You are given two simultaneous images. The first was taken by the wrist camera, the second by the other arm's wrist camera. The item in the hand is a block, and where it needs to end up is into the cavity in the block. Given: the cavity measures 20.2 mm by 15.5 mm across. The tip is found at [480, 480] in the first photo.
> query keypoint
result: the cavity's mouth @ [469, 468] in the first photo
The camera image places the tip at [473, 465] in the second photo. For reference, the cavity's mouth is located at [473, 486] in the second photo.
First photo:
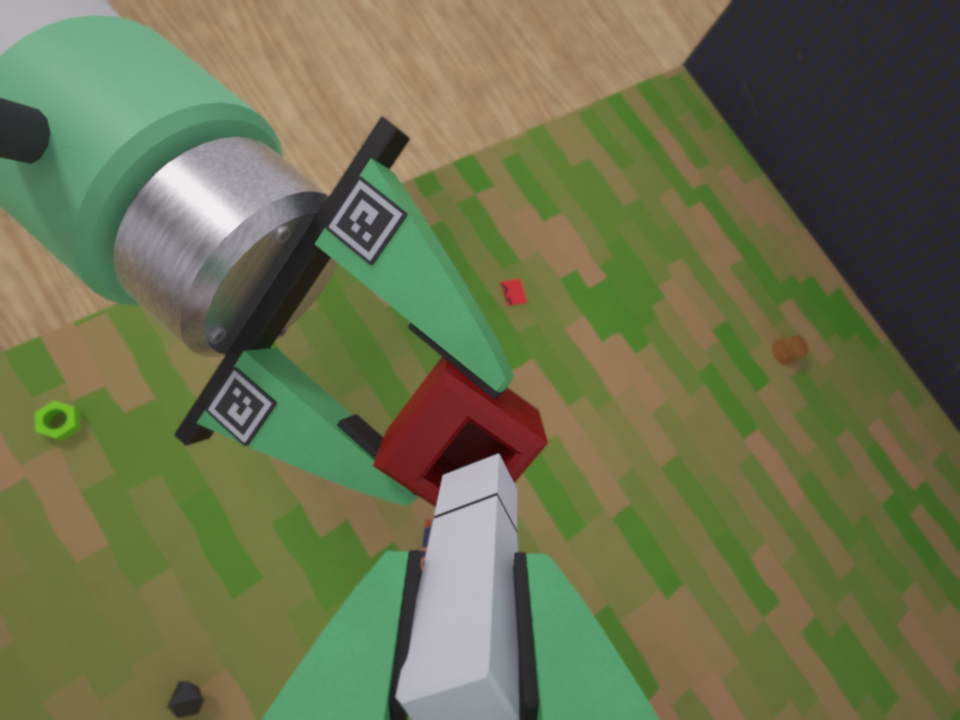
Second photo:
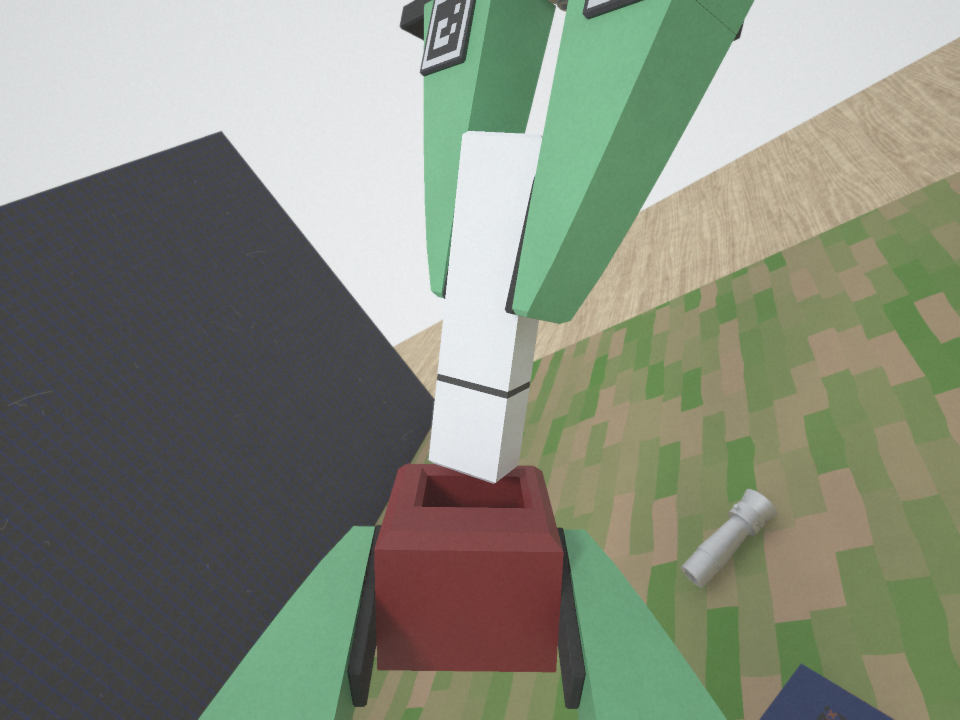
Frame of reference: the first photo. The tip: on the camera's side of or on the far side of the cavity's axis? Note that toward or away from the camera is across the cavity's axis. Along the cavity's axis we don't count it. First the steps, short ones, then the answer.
The first photo: tip at [480, 480], cavity at [469, 468]
The second photo: tip at [473, 465], cavity at [473, 486]
Let g be the gap along the axis, d the offset away from the first photo's camera, and s the offset to the right in the first photo
s ≈ 2.8 mm
In the first photo it looks 3.0 mm out along the axis: 0.44 g + 0.9 d - 0.02 s = 3.0
In the second photo it looks 4.2 mm out along the axis: 0.9 g + 0.26 d + 0.35 s = 4.2
Solving: g = 3.0 mm, d = 1.9 mm
Answer: Far side
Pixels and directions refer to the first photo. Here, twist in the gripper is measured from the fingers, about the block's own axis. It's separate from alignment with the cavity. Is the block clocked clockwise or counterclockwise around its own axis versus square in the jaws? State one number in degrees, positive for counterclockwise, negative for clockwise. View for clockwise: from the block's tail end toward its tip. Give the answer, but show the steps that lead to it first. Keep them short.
Across its tip, its midline runs from [455, 489] to [505, 470]
Square in the fingers, that would run from [452, 478] to [507, 481]
So it's rolled about 27° counterclockwise
Answer: 27
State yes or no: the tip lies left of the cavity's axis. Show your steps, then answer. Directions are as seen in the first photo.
Tip at [480, 480], cavity at [469, 468]
Gap along the axis ≈ 3.0 mm
Pushed straight in, it lands at [480, 474]
Its miss has a component of 10.7 px right
Scale that way ≈ 3.82 px/mm
Offset = 10.7 / 3.82 = 2.8 mm
Answer: No
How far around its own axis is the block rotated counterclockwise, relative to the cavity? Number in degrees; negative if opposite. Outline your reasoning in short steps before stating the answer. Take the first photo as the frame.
Across its tip, its midline runs from [455, 489] to [505, 470]
Matched to the cavity, that would run from [463, 498] to [496, 461]
So it's rolled about 28° clockwise
Answer: -28
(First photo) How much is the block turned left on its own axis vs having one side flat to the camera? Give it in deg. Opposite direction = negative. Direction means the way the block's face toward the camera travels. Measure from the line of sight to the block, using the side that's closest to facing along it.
30
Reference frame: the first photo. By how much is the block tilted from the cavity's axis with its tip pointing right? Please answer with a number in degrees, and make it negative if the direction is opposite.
3
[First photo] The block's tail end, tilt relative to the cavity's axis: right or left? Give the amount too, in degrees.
3° left
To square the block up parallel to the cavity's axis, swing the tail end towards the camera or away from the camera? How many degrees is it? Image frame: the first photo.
5° towards
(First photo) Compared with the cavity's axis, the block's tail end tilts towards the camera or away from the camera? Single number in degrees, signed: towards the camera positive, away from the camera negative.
-5
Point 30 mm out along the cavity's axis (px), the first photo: [467, 531]
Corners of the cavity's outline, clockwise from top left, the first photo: [468, 422], [516, 455], [470, 511], [422, 480]
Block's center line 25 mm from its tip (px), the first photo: [473, 542]
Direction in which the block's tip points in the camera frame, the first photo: [0.05, -0.34, 0.94]
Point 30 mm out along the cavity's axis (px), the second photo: [476, 344]
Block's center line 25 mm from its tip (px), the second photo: [487, 351]
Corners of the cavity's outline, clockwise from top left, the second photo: [427, 469], [519, 471], [525, 504], [421, 503]
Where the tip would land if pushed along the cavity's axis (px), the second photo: [473, 479]
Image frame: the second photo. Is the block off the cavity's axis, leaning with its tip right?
No
